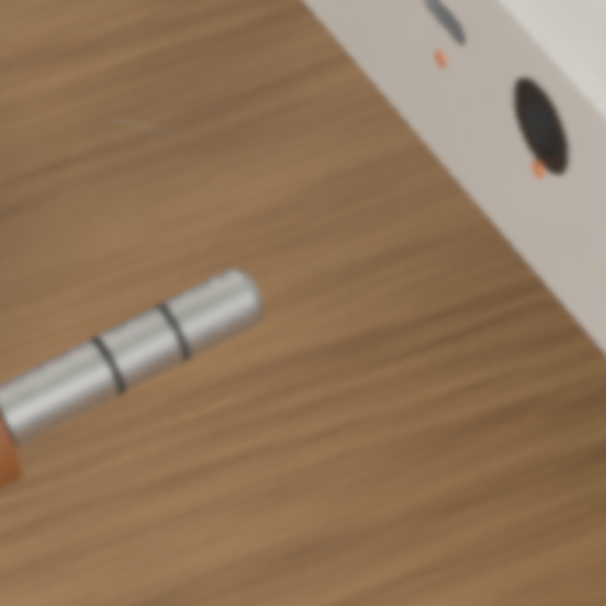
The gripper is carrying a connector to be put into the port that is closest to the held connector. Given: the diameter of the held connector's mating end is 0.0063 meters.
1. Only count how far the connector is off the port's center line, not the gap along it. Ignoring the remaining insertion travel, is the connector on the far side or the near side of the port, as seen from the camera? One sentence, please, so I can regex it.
It is on the far side.

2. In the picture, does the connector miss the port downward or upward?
It misses downward in the picture.

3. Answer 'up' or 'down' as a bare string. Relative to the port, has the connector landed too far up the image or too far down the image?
down

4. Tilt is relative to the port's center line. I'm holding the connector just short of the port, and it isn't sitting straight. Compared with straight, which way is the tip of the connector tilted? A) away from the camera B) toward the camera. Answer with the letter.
B

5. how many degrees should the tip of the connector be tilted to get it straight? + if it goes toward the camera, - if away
-6°

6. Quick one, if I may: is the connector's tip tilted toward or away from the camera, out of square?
Toward

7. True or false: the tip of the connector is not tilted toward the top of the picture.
False

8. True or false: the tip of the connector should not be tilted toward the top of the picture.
True
